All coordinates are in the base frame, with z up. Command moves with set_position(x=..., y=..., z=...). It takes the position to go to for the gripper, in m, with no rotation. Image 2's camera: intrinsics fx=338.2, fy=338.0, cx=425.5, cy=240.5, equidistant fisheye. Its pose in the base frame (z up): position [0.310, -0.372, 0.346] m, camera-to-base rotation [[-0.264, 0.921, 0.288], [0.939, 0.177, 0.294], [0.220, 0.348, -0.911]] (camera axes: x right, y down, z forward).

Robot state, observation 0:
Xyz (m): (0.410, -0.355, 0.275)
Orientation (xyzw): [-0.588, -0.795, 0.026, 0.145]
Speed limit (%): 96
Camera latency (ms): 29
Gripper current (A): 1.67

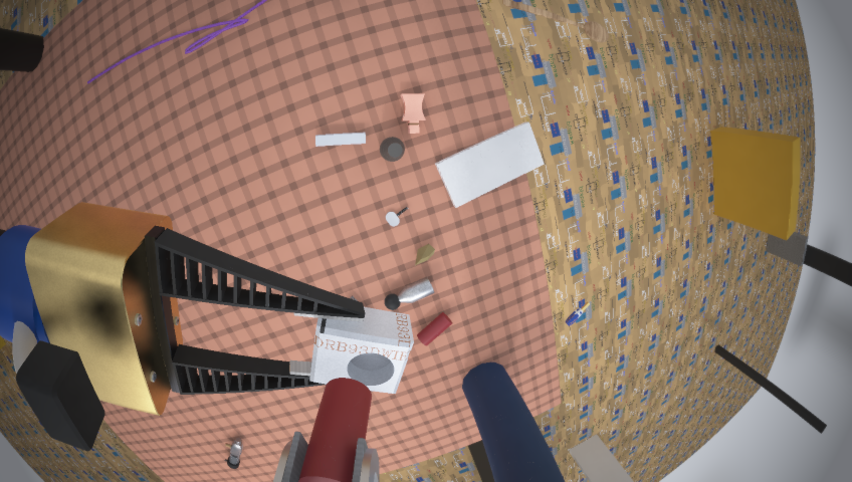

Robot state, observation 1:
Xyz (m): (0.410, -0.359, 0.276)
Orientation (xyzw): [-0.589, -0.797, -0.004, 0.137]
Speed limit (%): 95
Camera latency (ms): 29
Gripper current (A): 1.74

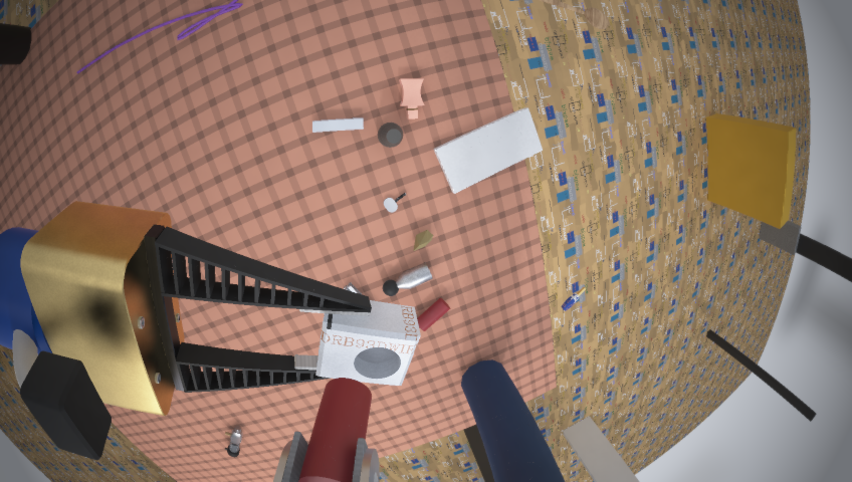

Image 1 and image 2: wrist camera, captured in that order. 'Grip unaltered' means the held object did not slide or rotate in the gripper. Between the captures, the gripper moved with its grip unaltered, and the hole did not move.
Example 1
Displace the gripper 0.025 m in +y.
set_position(x=0.410, y=-0.334, z=0.276)
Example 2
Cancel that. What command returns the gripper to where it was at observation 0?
set_position(x=0.410, y=-0.355, z=0.275)
